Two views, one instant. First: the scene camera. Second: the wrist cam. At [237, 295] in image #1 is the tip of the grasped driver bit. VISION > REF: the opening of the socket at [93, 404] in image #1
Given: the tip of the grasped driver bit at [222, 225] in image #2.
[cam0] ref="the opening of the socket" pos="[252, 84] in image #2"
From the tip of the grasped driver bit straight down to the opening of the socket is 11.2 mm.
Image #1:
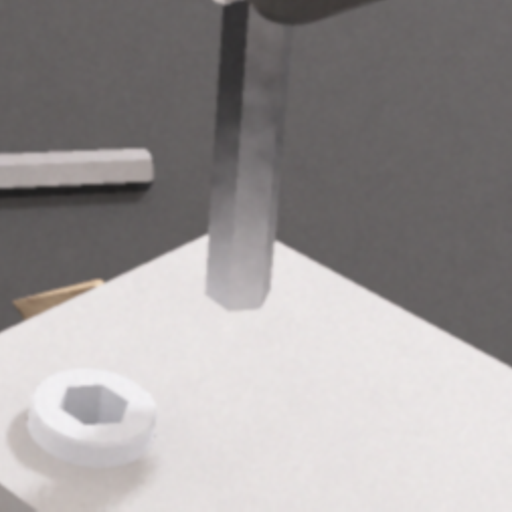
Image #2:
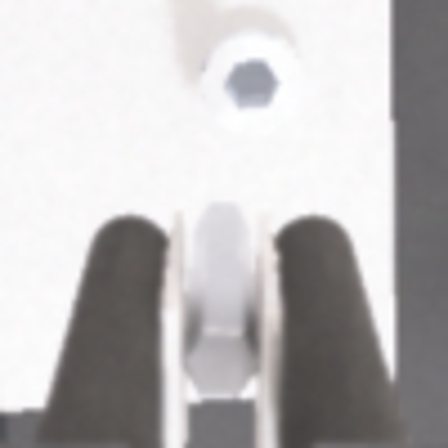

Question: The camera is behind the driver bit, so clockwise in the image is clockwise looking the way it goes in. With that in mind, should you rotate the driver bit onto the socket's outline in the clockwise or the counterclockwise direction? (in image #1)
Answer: Rotate it in the counterclockwise direction.

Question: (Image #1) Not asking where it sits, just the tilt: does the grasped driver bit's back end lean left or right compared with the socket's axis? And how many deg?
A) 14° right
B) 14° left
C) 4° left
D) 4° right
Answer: C

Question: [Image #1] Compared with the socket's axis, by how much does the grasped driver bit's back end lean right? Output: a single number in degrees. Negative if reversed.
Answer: -4

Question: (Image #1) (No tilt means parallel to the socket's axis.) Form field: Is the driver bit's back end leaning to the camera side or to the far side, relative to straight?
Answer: The back end leans 5° to the camera side.

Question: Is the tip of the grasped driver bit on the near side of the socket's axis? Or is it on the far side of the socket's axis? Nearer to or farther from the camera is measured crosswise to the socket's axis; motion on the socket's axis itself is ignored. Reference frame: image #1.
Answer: far side

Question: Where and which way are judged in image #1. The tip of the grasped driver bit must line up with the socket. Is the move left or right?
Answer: left
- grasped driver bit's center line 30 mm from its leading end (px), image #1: [253, 80]
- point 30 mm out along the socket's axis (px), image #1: [121, 183]
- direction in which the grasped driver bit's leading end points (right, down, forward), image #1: [0.00, 0.88, 0.48]
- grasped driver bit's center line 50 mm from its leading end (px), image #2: [221, 324]
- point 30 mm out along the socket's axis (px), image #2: [257, 138]
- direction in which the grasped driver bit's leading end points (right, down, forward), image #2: [0.01, -0.23, 0.97]
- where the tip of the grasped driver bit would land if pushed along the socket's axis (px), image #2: [222, 201]
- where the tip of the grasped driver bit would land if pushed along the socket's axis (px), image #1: [225, 372]
